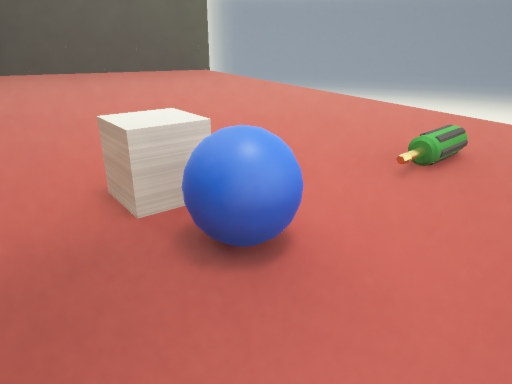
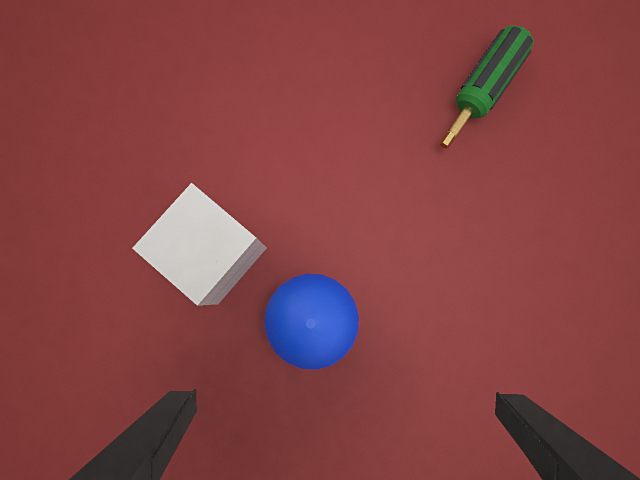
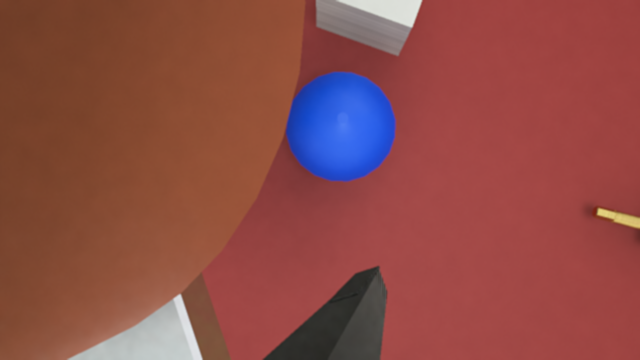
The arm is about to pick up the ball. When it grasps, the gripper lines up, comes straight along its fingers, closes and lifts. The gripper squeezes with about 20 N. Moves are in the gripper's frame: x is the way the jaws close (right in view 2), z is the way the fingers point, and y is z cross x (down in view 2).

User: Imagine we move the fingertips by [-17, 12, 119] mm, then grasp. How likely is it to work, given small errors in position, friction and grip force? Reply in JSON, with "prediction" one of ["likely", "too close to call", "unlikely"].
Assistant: {"prediction": "too close to call"}

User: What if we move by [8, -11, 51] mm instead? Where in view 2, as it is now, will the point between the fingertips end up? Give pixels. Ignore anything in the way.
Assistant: [358, 316]

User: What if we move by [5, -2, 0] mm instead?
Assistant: [362, 395]

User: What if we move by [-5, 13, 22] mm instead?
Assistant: [327, 404]

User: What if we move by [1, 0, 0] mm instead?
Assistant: [350, 401]

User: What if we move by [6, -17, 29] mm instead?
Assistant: [358, 317]

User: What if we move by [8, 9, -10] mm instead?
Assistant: [376, 451]
